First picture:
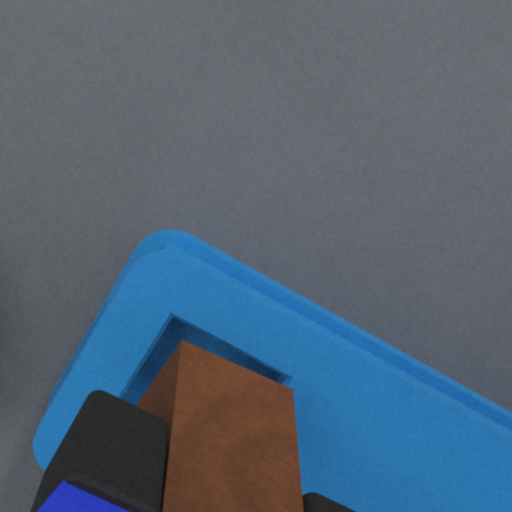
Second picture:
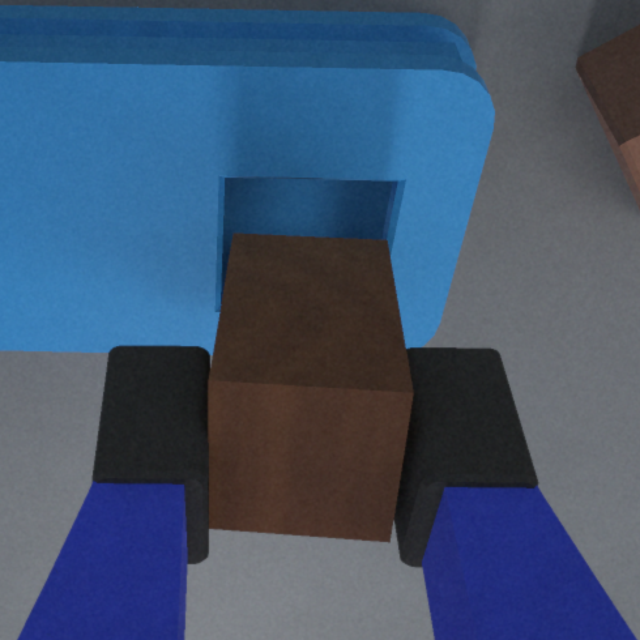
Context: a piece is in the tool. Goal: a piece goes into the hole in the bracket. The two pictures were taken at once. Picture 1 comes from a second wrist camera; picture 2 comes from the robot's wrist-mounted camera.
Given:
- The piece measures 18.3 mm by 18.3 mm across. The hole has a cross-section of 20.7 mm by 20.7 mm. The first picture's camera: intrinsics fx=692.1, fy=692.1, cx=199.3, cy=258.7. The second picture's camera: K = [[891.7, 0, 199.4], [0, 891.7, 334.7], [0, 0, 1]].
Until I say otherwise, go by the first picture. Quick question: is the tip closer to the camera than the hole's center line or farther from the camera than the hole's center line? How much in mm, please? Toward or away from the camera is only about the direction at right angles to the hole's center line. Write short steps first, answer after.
The first picture: tip at (207,404), hole at (197,399)
The second picture: tip at (304,303), hole at (303,250)
Let g be the gap along the axis, d the offset away from the first picture's camera, and s the offset to the right in the first picture
s ≈ 1.6 mm
In the first picture it looks 0.7 mm out along the axis: 0.52 g + 0.86 d - 0.01 s = 0.7
In the second picture it looks 6.5 mm out along the axis: 0.64 g - 0.72 d + 0.26 s = 6.5
Solving: g = 6.2 mm, d = -2.9 mm
Final answer: 2.9 mm closer

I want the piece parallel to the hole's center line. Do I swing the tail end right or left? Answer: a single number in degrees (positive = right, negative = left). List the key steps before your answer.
Tip at (207,404)
10 mm back along its center line: (204,457)
If it were straight, that would be at (207,444)
The difference has a component of 2.6 px left
At about 7.33 px/mm, that's 2.6 / 7.33 = 0.4 mm
Its tail end leans asin(0.4 / 10) = 2° that way, so its tip points right
Final answer: 2

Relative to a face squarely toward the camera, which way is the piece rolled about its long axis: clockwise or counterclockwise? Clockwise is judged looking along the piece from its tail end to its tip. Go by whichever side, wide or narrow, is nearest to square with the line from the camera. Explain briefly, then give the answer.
Across its tip, its midline runs from (152,381) to (260,427)
Square to the camera, that would run from (146,401) to (268,408)
So it's rolled about 26° clockwise
Final answer: Clockwise

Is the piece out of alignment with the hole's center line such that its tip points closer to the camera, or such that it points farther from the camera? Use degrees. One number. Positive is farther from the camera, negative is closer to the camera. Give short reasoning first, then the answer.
If it were straight, the piece would be seen about 31° from end-on
It's seen about 45° from end-on
Its tail end leans 45 - 31 = 14° farther from the camera, so its tip points closer to the camera
Final answer: -14

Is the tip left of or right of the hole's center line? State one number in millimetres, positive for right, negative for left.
1.6

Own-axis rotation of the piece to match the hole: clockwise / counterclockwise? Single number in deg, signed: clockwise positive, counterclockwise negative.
1
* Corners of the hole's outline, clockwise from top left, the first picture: (172,318), (287,379), (220,474), (109,419)
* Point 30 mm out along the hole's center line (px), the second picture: (321,435)
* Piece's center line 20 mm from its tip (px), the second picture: (304,396)
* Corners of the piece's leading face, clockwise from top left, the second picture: (233,233), (387,240), (371,368), (230,360)
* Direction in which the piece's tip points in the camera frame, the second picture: [0.10, -0.53, 0.84]
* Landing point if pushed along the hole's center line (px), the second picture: (302,270)
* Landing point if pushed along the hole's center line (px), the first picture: (207,383)

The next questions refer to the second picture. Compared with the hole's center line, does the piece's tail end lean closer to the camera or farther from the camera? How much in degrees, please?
13° closer

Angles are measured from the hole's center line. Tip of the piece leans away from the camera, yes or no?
Yes
